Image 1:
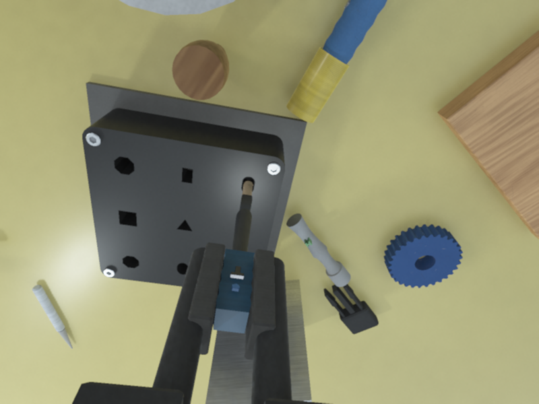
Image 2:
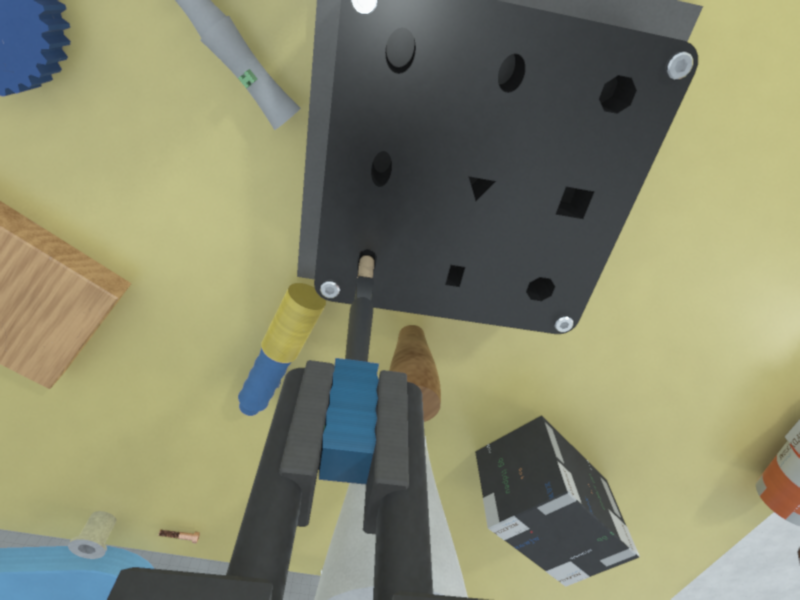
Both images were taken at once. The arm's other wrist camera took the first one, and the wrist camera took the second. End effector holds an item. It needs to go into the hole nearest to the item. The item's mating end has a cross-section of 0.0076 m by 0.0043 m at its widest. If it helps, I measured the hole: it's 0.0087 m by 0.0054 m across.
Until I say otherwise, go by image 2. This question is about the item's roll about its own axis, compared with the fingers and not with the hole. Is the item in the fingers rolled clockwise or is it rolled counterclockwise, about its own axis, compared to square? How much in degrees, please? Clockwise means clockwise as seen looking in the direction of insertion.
0.0°

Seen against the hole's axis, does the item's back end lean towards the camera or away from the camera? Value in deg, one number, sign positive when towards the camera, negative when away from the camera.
-0.3
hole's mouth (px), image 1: (248, 185)
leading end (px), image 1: (247, 187)
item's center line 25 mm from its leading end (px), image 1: (244, 217)
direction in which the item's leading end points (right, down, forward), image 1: [0.01, -0.53, 0.85]
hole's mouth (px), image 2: (366, 262)
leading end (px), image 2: (366, 266)
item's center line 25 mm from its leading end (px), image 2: (361, 311)
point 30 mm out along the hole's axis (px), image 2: (360, 316)
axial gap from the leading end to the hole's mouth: 2.4 mm
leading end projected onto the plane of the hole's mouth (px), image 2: (366, 262)
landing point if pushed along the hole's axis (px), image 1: (248, 185)
